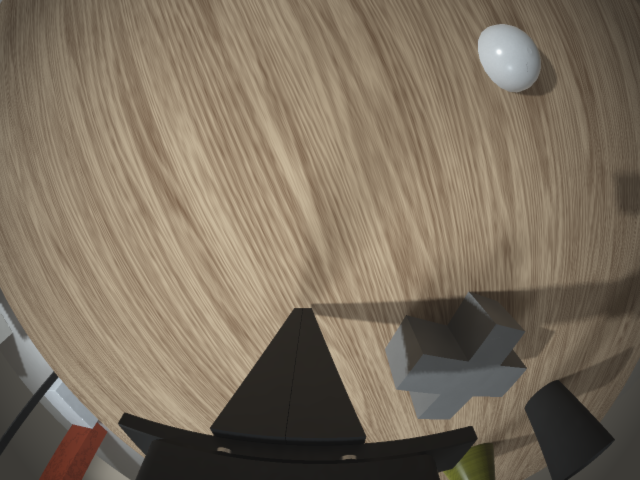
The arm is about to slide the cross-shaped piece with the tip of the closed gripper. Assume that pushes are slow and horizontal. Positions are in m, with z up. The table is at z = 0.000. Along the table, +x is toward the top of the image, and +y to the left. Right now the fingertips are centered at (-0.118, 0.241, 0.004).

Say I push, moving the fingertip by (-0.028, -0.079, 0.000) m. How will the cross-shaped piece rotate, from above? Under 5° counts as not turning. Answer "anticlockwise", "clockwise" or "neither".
neither

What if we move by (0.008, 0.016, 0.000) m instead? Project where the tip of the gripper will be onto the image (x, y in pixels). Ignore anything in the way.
(273, 299)

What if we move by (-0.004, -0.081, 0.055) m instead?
(485, 381)

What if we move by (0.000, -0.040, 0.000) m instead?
(376, 311)
